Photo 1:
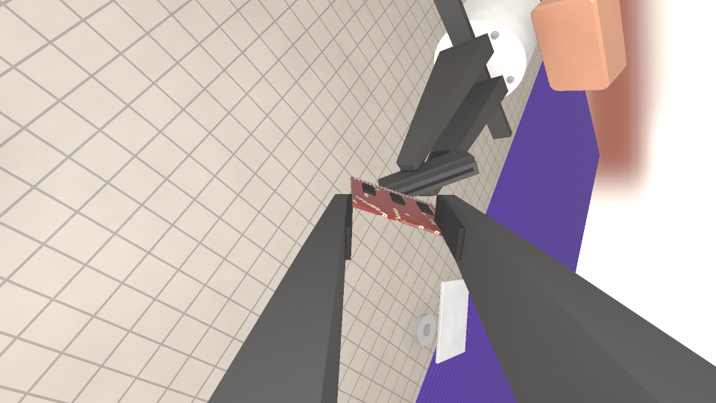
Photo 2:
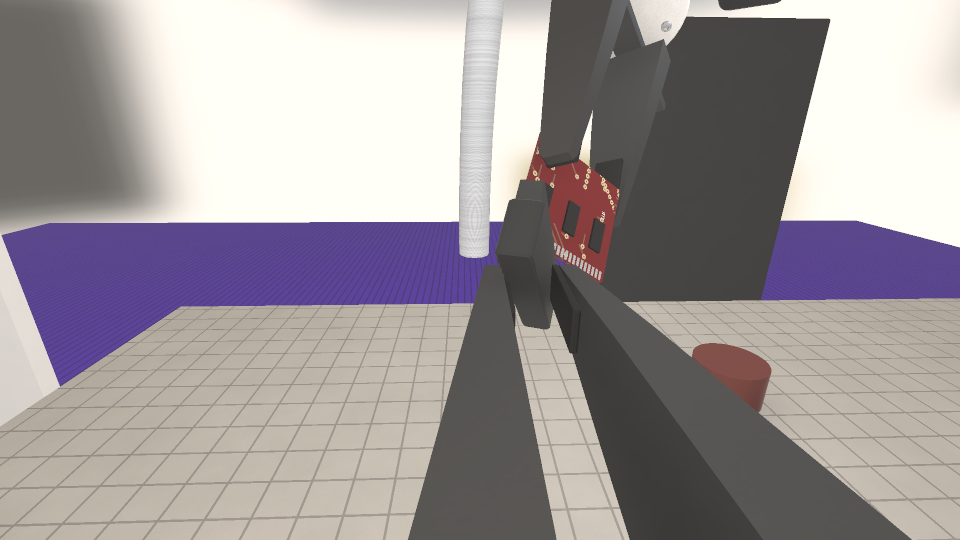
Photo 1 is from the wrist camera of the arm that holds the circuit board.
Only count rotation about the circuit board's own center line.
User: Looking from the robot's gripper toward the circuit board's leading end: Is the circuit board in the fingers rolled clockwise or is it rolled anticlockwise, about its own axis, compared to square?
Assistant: Clockwise

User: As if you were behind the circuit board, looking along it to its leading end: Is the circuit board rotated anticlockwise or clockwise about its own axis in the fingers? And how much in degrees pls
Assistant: Clockwise, 19.4°

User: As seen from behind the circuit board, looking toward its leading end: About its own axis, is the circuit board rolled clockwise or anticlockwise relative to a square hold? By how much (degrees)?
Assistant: Clockwise, 19.4°
